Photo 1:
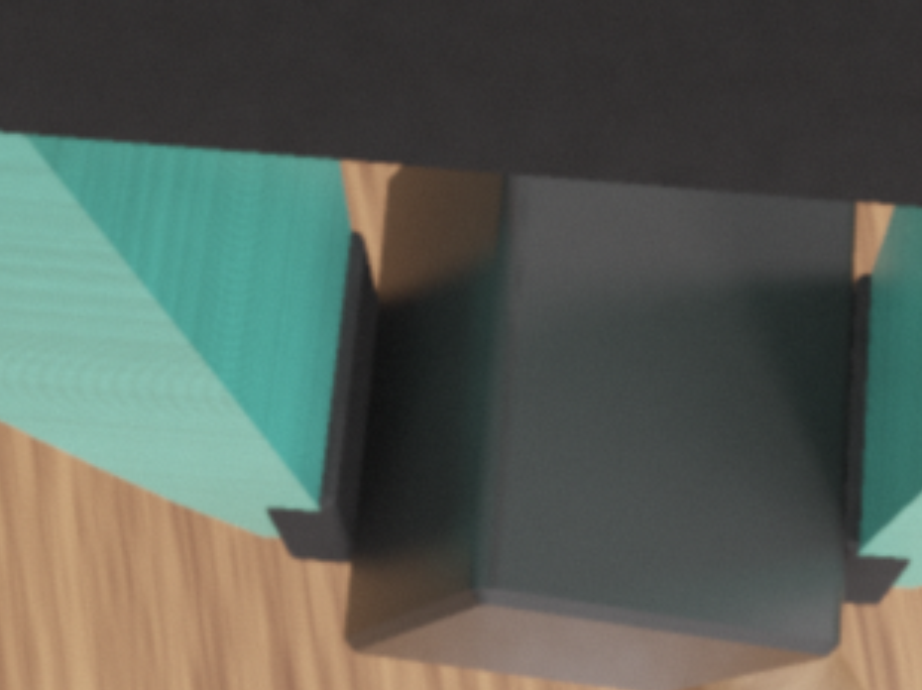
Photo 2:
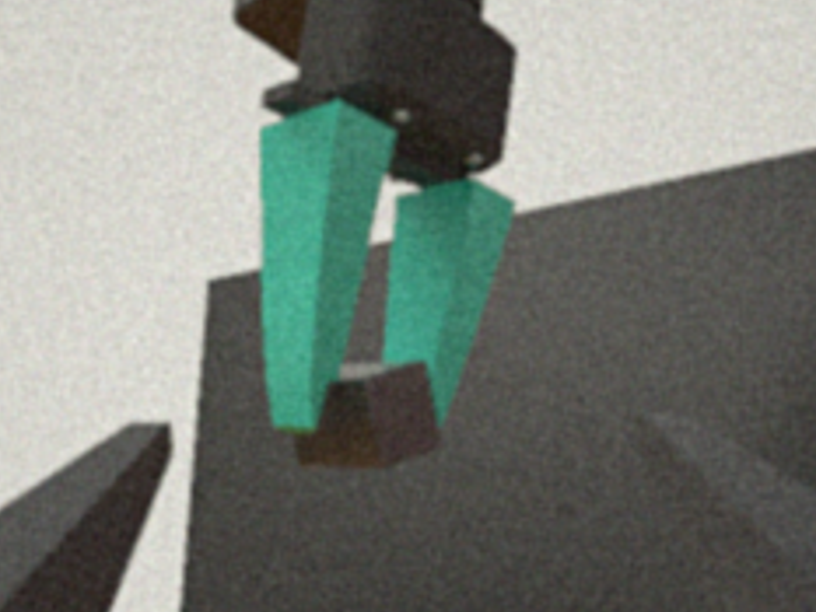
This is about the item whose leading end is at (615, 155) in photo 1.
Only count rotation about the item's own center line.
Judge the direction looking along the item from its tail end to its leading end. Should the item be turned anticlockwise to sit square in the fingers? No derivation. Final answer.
Yes
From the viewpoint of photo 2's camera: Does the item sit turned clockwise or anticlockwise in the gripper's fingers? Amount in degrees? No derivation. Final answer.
24.6 degrees anticlockwise
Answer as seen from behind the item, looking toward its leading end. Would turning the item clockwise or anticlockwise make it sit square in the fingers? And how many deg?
24.6 degrees anticlockwise
